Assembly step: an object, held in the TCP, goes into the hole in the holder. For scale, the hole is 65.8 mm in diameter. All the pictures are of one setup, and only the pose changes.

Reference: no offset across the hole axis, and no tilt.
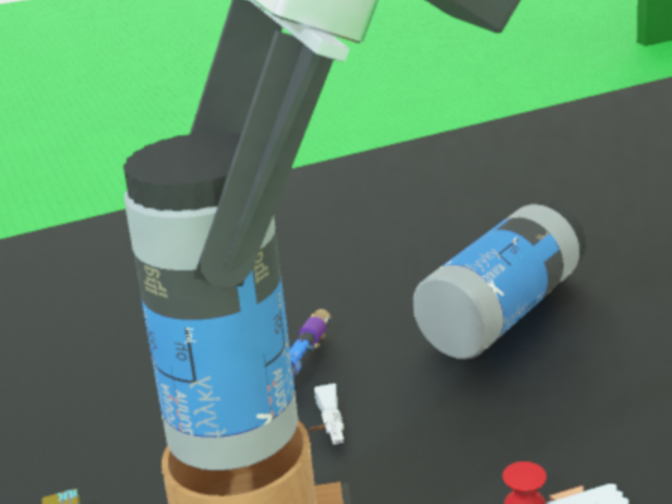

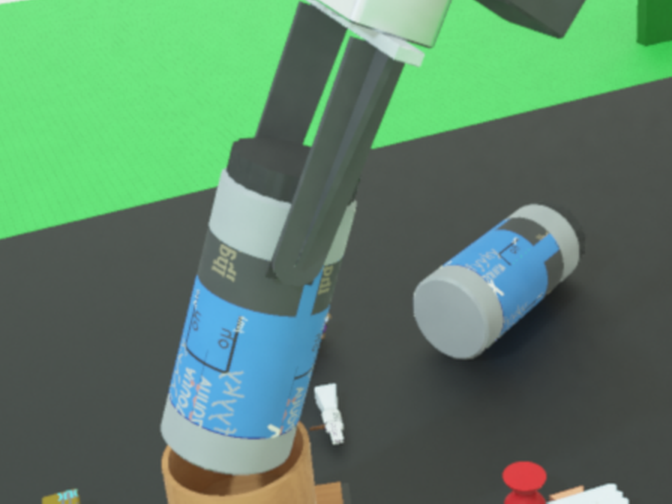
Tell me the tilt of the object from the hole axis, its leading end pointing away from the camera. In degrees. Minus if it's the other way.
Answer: -4
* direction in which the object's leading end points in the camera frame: [-0.26, 0.94, 0.22]
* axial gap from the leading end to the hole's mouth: 10 mm

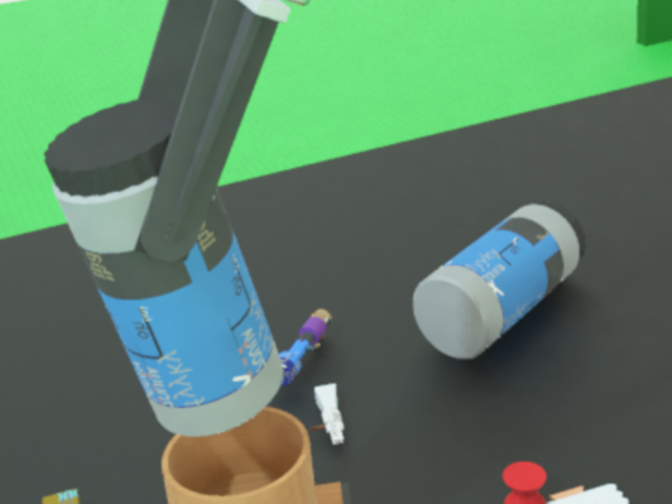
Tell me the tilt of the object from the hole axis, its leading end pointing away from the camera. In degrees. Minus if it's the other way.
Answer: 4
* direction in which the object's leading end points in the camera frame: [0.22, 0.85, 0.47]
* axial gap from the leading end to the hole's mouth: 34 mm

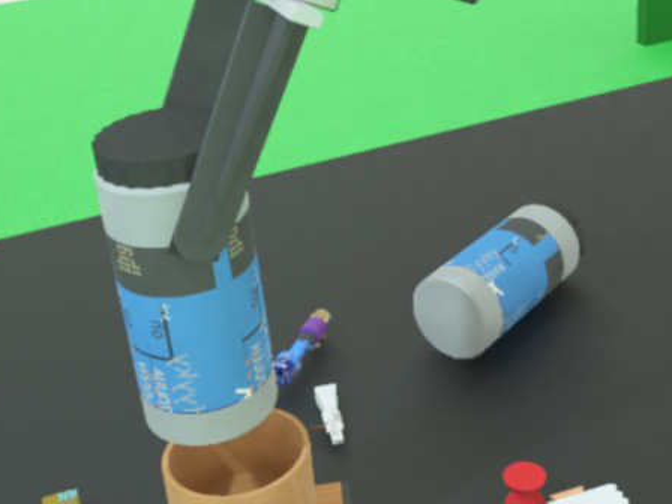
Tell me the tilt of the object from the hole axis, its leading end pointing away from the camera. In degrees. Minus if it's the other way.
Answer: 2
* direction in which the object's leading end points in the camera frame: [0.07, 0.91, 0.41]
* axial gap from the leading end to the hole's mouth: 25 mm

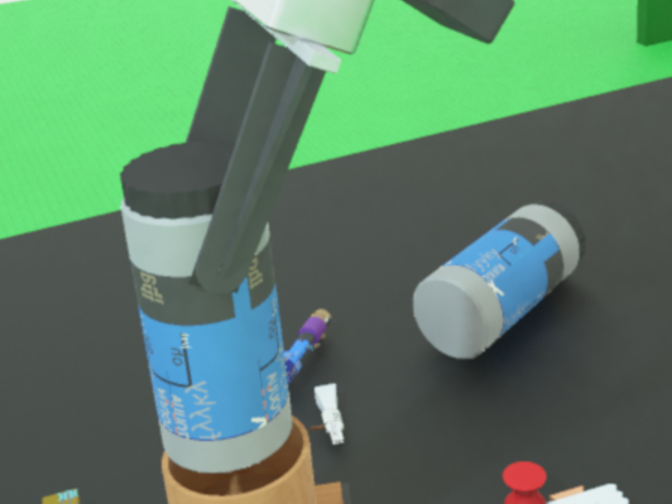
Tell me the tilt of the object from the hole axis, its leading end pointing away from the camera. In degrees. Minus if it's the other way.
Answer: 0
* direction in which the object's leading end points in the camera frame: [0.06, 0.93, 0.37]
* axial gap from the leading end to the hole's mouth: 5 mm

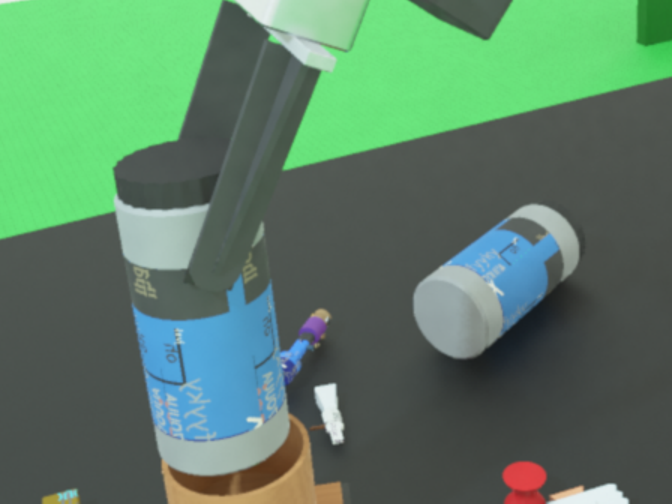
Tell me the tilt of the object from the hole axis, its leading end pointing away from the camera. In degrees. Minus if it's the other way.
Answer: -3
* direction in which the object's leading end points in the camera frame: [0.08, 0.94, 0.32]
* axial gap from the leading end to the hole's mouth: 9 mm

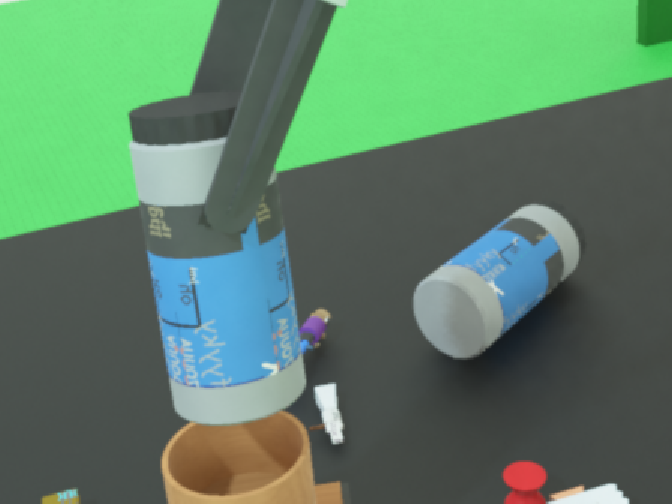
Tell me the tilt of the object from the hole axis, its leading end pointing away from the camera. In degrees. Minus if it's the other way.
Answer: -10
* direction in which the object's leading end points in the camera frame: [0.11, 0.97, 0.22]
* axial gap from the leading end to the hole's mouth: 29 mm

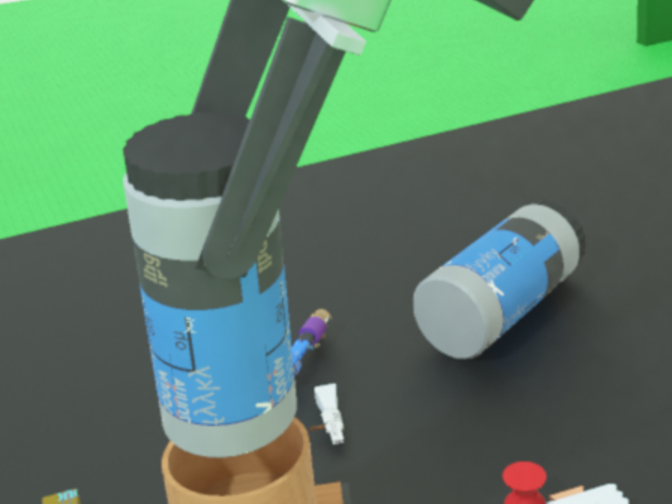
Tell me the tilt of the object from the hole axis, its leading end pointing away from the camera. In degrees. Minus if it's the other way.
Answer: 4
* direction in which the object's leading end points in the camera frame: [0.02, 0.90, 0.44]
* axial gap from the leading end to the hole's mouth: 25 mm
